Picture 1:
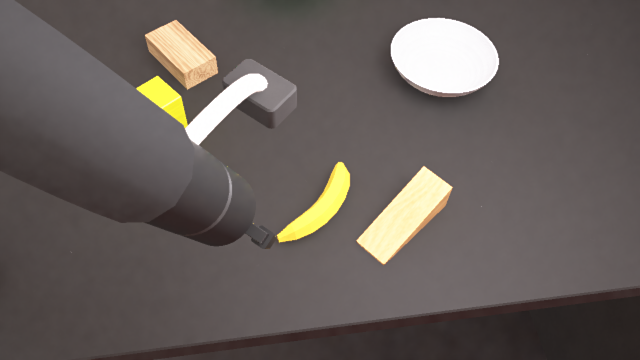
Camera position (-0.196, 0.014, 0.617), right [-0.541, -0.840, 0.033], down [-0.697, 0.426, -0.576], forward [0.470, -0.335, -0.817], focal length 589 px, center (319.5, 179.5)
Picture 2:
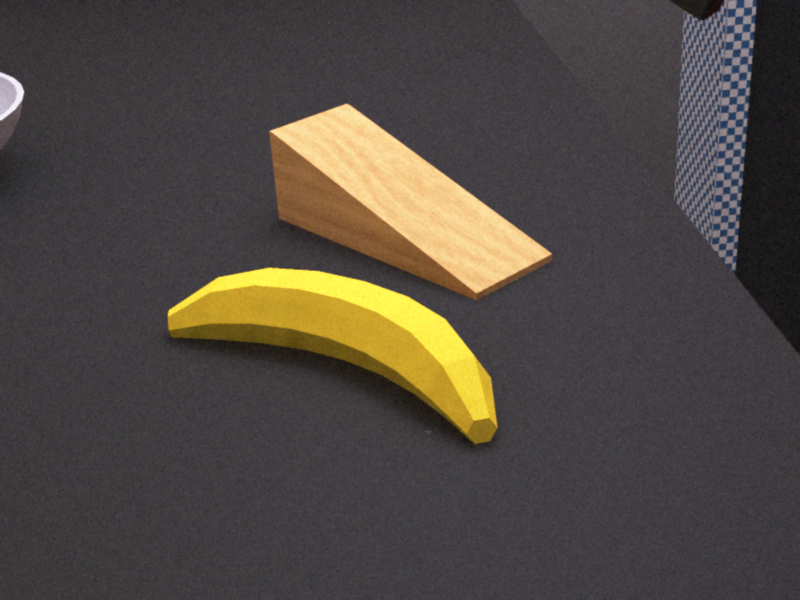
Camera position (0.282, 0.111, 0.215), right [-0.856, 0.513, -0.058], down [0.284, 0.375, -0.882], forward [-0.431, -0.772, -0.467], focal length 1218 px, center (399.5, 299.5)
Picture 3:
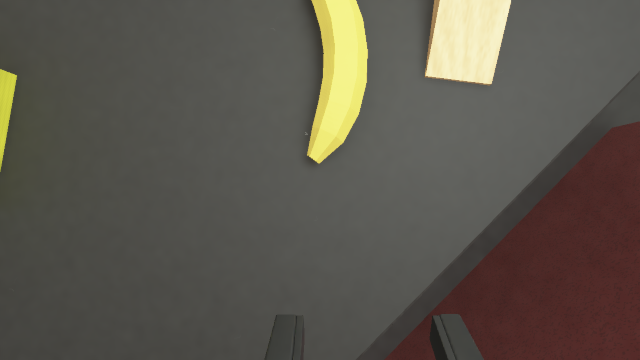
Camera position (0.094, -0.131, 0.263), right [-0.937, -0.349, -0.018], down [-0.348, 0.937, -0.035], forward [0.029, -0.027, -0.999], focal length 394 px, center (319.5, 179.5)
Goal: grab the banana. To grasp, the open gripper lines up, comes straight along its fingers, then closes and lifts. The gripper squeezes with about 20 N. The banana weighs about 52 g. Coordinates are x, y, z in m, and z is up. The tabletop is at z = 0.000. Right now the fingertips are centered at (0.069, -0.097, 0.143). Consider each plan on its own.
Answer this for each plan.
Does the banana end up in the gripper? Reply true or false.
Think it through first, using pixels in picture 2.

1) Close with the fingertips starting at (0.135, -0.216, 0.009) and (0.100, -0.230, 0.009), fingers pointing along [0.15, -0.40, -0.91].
Open fingertips: (310, 352) and (380, 307)
Their height above the table: 0.009 m
Way in: clear.
The fingers overlap it by 0.020 m from their tips.
Width at the pads: 0.028 m
Once gripped, the pads press on it head-on.
Weight: about 52 g
Center of mass: (345, 330)
The pads can hold that.
Answer: true

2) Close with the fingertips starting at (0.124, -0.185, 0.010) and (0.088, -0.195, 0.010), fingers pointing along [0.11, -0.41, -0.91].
Open fingertips: (383, 377) and (461, 331)
Their height above the table: 0.010 m
Way in: clear.
The fingers overlap it by 0.016 m from their tips.
Width at the pads: 0.027 m
Once gripped, the pads press on it about 10° from head-on.
Weight: about 52 g
Center of mass: (345, 330)
The pads can hold that.
Answer: true
